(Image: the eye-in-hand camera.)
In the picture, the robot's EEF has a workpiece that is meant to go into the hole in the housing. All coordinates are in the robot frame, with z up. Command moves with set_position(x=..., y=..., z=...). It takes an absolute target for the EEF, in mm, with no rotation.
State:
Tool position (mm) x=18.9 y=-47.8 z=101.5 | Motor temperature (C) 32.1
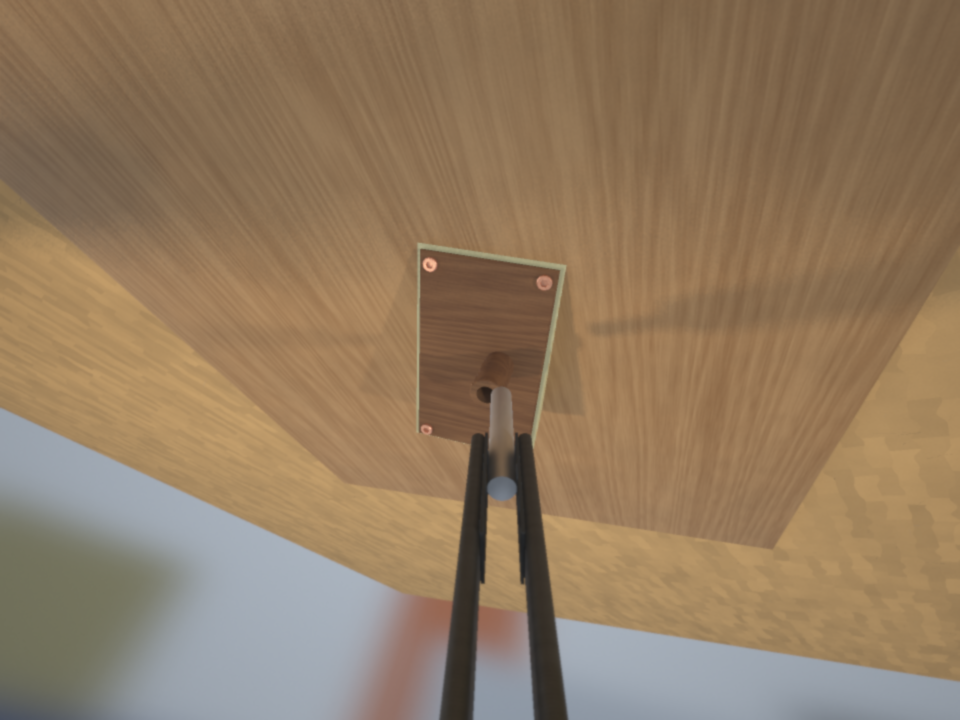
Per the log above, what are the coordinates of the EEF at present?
x=18.9 y=-47.8 z=101.5
